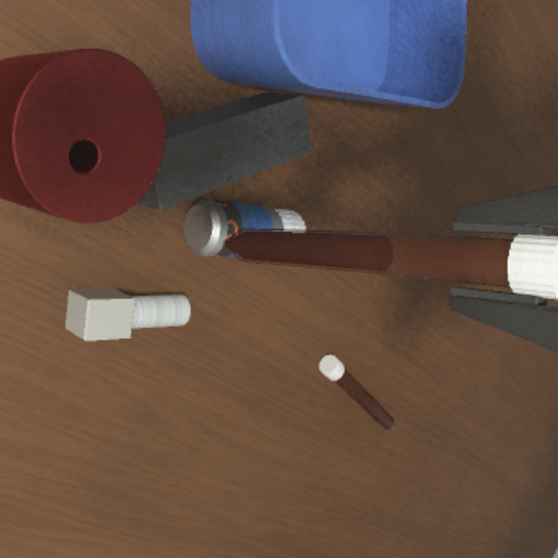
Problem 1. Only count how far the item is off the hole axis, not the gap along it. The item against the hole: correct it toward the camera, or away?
toward the camera
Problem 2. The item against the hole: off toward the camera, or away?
away
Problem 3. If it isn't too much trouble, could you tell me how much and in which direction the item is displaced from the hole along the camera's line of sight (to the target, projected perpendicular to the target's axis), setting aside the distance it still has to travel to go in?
19.3 mm away from the camera
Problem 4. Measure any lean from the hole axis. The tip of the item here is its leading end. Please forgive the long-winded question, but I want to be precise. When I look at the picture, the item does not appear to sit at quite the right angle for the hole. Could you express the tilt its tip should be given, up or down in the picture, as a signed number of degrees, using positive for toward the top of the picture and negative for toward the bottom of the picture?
+9°
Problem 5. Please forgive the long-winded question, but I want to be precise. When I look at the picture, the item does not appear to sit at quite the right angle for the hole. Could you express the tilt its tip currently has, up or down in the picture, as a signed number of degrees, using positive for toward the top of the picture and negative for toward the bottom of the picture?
-9°
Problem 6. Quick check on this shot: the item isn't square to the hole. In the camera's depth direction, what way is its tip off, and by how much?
Away from the camera, 2°
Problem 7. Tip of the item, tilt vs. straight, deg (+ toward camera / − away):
-2°
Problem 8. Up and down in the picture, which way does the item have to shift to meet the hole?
Up
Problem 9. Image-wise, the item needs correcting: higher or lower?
Higher
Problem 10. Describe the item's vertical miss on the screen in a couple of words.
Too far down
